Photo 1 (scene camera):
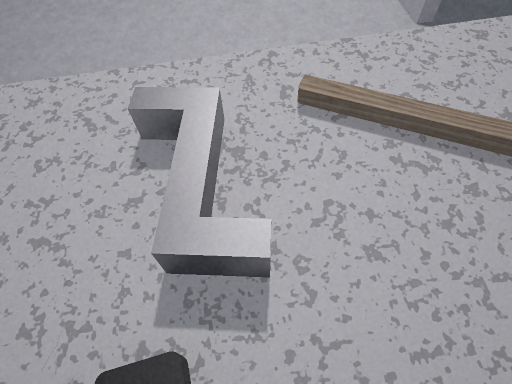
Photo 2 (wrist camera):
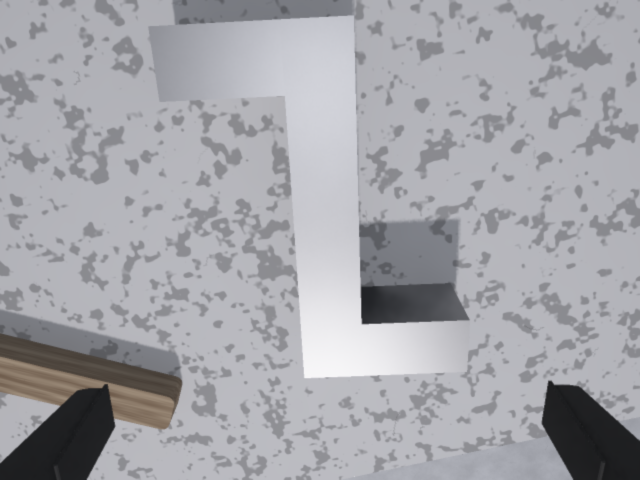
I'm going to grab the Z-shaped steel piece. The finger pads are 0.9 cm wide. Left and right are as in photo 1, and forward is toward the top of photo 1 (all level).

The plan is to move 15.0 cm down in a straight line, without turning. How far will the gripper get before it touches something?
About 14.3 cm
